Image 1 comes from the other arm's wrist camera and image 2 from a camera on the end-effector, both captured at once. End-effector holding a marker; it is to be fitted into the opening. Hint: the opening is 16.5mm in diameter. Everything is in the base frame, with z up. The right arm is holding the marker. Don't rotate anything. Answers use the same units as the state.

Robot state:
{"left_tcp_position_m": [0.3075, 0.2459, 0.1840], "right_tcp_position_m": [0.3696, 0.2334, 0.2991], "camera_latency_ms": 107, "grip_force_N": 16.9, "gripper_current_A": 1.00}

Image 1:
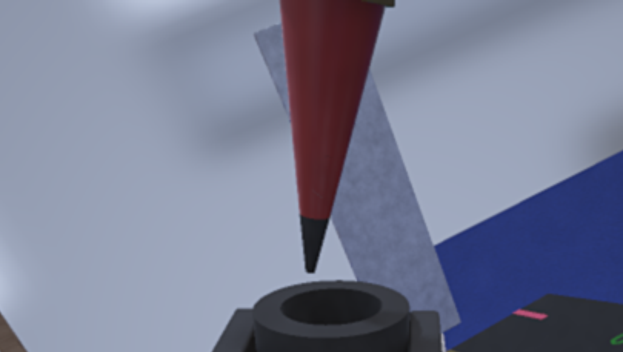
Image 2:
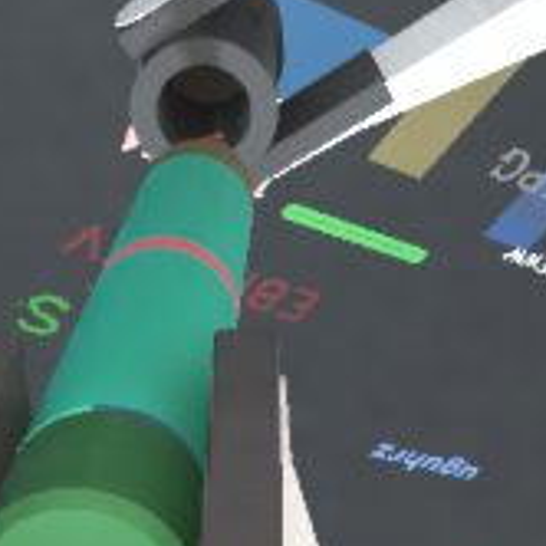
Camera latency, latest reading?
107 ms
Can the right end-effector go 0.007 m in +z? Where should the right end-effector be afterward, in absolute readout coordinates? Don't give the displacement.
[0.3696, 0.2334, 0.3061]
